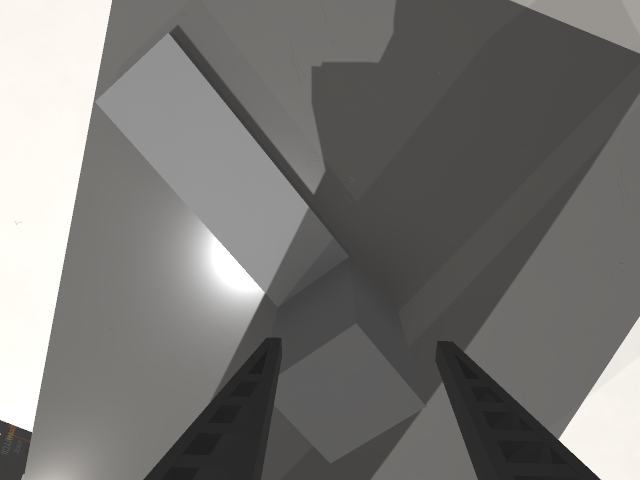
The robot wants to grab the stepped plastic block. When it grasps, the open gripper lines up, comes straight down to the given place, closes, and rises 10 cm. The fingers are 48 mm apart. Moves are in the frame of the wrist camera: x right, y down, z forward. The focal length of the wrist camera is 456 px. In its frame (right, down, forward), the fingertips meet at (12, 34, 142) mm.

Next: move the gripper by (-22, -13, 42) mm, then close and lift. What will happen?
A finger hits the stepped plastic block on the way in.

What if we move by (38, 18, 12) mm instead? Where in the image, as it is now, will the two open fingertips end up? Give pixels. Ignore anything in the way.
(397, 392) and (539, 395)

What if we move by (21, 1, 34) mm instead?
(342, 328) and (467, 331)

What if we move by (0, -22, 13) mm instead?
(284, 272) and (426, 275)

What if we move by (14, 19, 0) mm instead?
(327, 407) and (481, 411)

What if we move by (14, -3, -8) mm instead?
(326, 344) and (490, 348)

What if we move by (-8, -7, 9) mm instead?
(259, 320) and (404, 322)

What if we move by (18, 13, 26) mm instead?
(335, 366) and (466, 369)
